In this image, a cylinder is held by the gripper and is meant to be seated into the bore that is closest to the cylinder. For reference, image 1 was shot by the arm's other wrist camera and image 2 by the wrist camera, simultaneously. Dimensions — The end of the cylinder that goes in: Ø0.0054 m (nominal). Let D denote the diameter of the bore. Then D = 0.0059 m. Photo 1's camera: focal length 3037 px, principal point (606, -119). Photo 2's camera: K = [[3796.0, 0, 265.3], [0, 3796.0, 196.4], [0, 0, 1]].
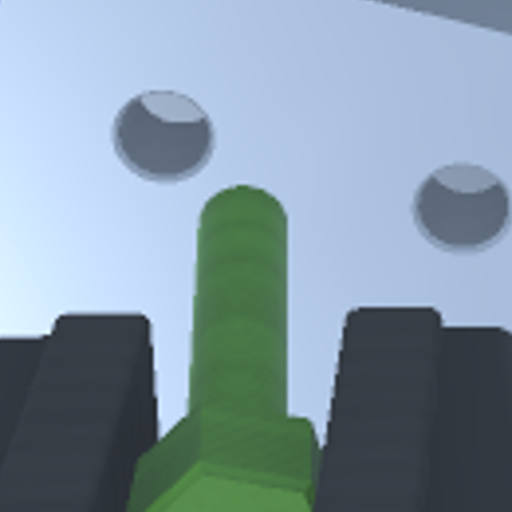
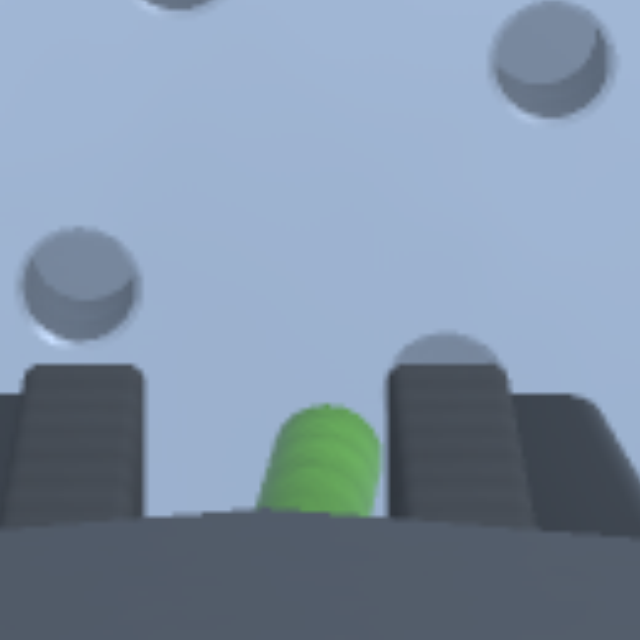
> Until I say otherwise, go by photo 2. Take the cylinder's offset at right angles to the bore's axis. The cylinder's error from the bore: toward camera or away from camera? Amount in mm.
Toward camera, 1 mm.
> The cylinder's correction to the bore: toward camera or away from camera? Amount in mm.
Away from camera, 1 mm.
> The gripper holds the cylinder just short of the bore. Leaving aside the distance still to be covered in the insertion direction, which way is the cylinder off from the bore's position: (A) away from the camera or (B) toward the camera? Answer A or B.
B
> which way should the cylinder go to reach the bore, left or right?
right
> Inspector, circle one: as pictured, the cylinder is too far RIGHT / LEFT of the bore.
Left
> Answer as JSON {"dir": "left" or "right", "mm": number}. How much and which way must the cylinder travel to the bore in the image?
{"dir": "right", "mm": 6}
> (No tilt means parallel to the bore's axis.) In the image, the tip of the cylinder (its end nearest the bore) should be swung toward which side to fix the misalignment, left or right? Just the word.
left
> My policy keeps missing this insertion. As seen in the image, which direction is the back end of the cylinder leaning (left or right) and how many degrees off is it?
Left, 5.3 degrees
